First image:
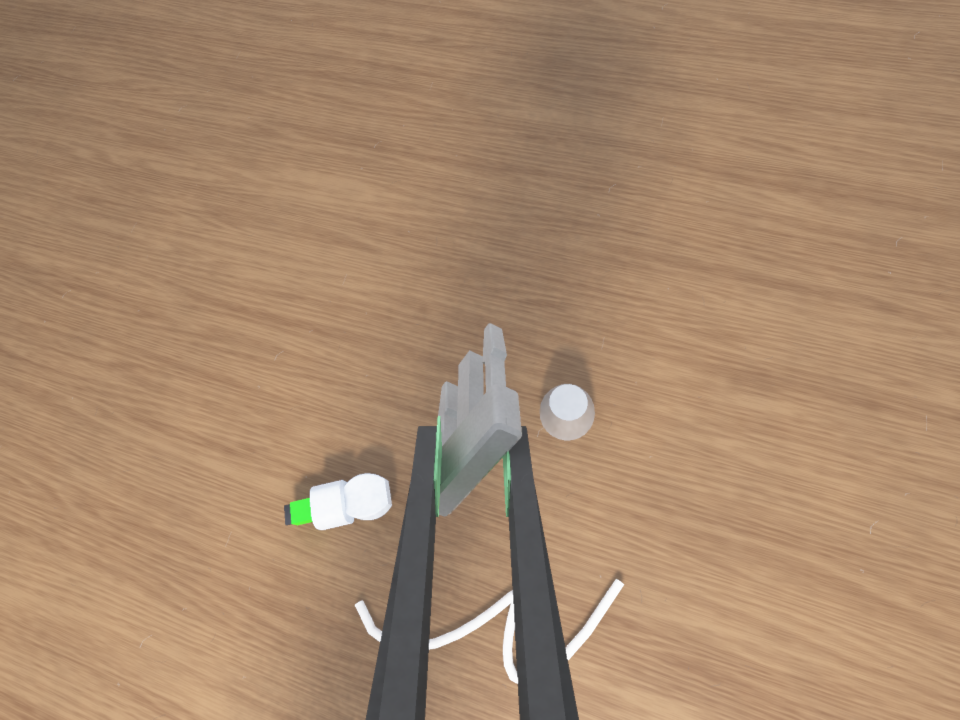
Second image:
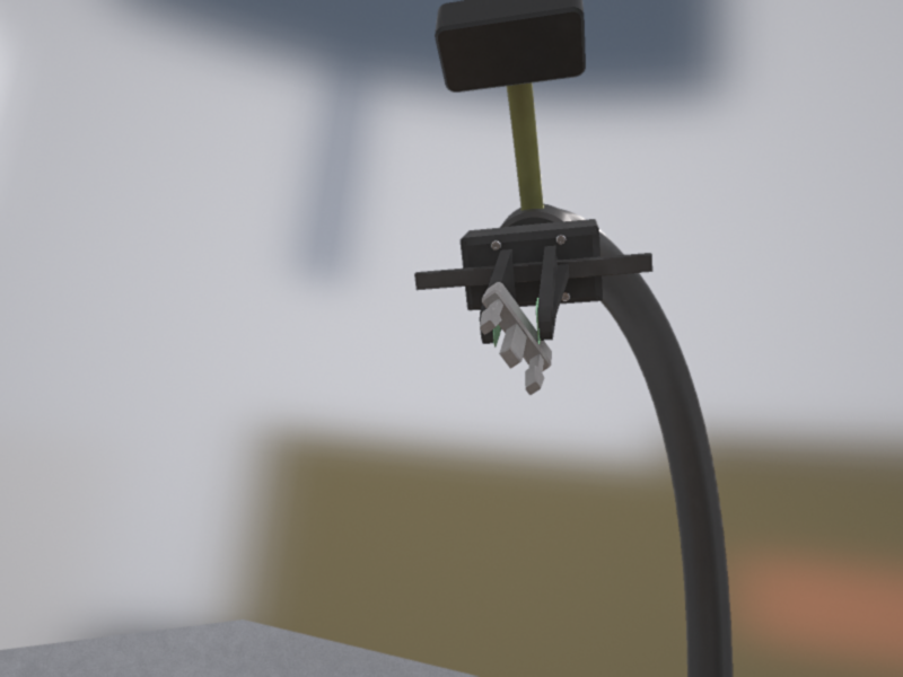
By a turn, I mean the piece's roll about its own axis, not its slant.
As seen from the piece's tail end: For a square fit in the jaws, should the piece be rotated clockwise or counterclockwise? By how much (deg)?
31 degrees counterclockwise
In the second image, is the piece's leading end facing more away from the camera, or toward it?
Toward
